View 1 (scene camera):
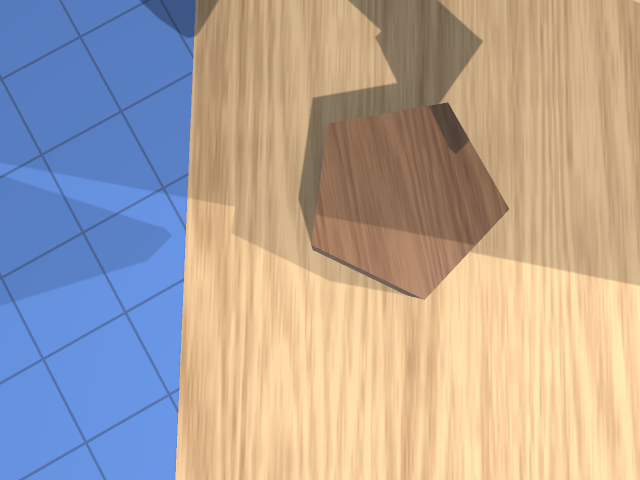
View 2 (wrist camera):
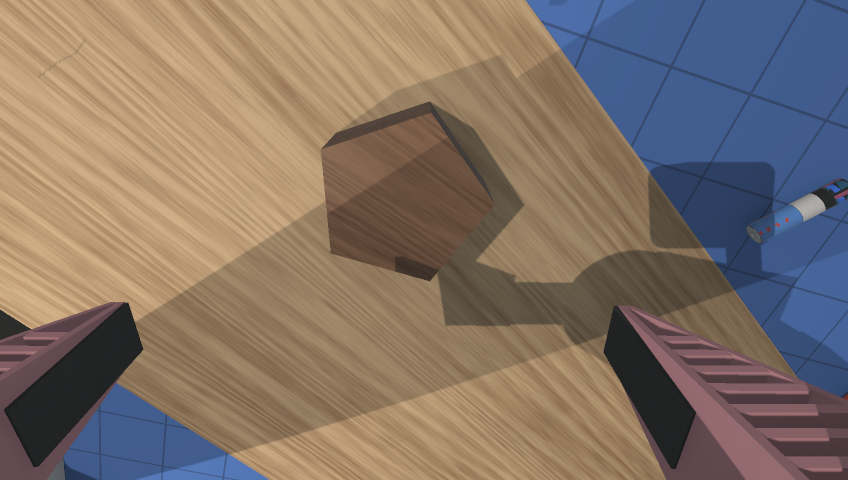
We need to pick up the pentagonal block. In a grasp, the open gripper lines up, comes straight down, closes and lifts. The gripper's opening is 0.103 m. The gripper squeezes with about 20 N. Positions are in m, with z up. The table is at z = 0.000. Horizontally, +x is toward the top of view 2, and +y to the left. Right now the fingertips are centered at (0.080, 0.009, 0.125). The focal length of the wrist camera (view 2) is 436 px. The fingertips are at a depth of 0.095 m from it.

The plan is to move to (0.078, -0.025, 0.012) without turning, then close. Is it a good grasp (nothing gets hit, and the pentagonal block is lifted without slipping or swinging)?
No

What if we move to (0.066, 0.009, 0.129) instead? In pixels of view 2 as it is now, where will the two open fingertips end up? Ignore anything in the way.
(143, 387) and (604, 390)

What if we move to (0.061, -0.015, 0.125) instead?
(258, 392) and (692, 394)

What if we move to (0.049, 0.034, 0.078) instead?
(168, 318) and (468, 320)

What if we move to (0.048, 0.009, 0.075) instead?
(245, 315) and (537, 317)
